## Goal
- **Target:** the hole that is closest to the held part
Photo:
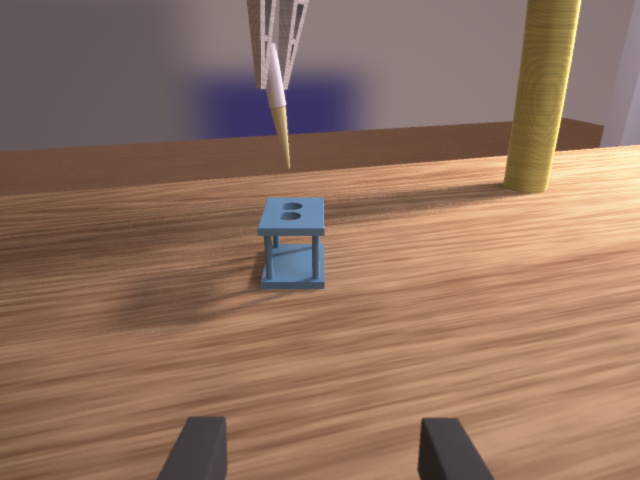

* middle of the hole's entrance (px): (289,216)
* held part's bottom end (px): (288,168)
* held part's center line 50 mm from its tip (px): (274,87)
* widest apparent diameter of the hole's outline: 24 px
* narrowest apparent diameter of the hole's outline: 8 px
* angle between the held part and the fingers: 15°
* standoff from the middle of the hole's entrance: 32.6 mm
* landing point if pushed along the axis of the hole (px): (290,216)
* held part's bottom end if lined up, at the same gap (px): (288,168)
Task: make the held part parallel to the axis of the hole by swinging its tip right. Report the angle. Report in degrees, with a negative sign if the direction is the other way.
-8
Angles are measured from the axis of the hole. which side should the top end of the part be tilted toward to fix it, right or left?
right
